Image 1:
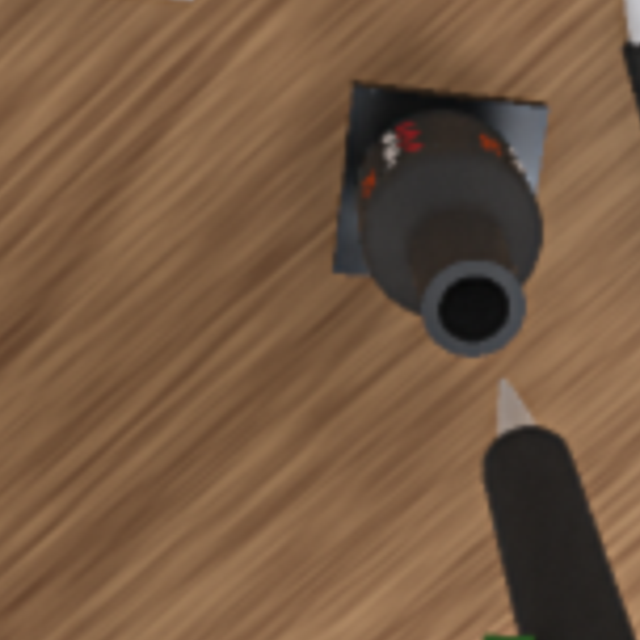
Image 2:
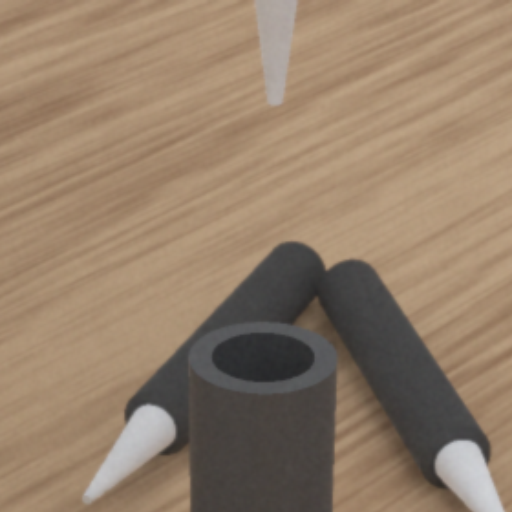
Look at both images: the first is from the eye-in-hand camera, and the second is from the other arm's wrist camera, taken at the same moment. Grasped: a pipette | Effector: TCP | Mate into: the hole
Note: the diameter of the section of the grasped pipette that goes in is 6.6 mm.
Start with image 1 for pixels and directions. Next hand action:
It's lined up and straight, so guide it straight in.
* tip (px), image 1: (503, 384)
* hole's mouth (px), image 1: (474, 309)
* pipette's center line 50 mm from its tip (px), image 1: (569, 612)
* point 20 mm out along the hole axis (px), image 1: (491, 369)
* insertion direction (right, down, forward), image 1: [-0.18, -0.37, 0.91]
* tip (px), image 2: (275, 102)
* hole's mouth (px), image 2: (263, 356)
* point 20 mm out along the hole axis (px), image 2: (265, 161)
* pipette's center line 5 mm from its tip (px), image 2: (275, 48)
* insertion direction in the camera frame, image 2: [-0.01, 0.83, 0.55]
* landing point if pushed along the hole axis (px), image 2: (271, 354)
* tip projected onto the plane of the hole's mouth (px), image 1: (480, 306)
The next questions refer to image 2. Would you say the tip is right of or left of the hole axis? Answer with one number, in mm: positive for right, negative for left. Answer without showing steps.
+0.8
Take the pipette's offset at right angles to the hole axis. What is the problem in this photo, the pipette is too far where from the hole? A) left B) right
B
